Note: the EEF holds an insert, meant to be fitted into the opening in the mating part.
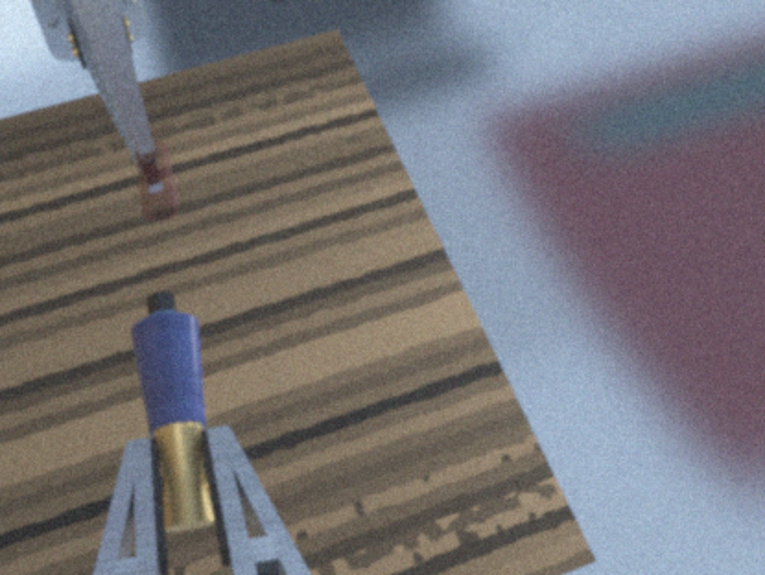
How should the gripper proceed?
Shift the insert 3.0 mm right and 7.1 mm farther from the camera. Then guide it straight in.
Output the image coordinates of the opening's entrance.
(160, 212)
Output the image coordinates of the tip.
(160, 297)
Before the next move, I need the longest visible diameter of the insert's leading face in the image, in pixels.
28 px
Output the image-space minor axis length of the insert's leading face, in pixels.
13 px
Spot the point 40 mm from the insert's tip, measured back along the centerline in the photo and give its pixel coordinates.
(187, 507)
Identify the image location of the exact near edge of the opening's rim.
(159, 204)
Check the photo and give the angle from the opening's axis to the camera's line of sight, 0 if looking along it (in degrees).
54°
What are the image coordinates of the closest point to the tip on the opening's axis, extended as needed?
(174, 310)
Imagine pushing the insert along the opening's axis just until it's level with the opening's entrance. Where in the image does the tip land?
(147, 198)
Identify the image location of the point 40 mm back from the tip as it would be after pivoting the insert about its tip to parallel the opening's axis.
(187, 506)
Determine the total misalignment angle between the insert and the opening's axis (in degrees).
2°
